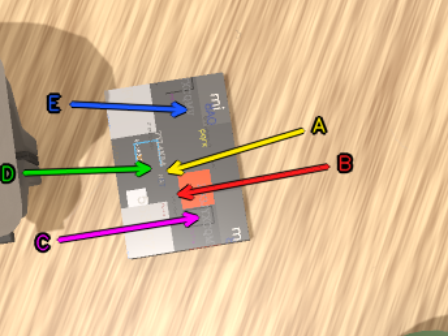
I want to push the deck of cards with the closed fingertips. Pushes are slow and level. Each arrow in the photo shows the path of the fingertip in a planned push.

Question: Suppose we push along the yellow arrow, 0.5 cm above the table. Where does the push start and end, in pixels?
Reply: From [302, 130] to [169, 170]

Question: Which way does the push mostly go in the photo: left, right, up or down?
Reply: left

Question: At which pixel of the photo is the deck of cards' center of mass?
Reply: [177, 166]

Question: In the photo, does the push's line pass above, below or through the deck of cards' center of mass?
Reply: Through it

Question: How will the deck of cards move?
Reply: It slides along with almost no turn.
